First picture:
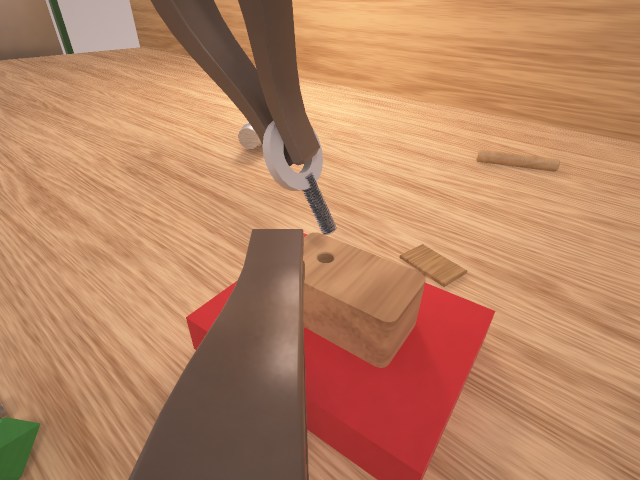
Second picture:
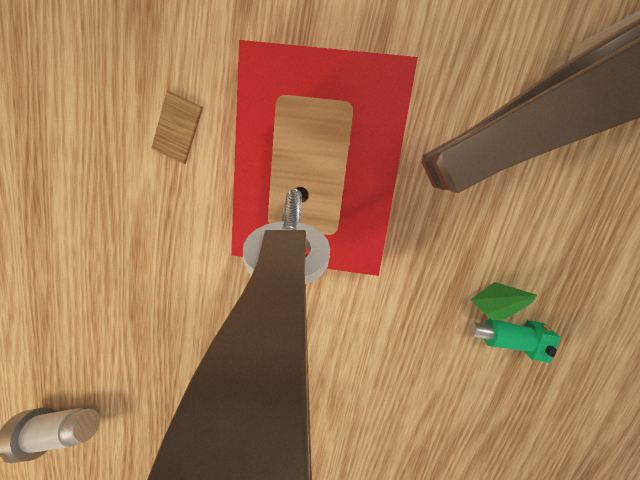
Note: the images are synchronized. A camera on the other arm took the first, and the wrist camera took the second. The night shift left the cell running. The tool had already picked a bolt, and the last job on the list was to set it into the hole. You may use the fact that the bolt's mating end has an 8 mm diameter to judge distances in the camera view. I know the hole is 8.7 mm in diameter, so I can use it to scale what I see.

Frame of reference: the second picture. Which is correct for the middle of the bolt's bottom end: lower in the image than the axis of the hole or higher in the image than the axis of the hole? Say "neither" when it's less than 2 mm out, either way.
neither
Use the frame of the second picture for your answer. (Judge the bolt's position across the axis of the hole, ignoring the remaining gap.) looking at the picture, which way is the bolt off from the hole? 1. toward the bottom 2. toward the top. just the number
2
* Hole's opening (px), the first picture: (325, 257)
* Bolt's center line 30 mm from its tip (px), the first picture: (304, 176)
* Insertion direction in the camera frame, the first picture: [-0.02, 0.83, 0.56]
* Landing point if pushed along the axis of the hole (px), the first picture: (328, 257)
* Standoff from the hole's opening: 16.3 mm
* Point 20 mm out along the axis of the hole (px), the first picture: (326, 224)
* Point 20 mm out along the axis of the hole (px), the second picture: (294, 199)
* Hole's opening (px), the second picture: (300, 195)
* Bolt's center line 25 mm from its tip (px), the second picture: (290, 226)
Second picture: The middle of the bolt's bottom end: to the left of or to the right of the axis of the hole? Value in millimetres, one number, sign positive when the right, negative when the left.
-0.6
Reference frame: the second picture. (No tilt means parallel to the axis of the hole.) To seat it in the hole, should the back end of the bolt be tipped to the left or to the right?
left
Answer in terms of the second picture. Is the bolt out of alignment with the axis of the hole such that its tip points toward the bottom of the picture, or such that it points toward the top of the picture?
Up
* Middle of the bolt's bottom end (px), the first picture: (329, 230)
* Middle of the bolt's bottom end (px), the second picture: (294, 195)
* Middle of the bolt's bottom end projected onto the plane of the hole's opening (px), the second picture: (299, 192)
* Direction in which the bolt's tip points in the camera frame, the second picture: [0.00, -0.64, 0.77]
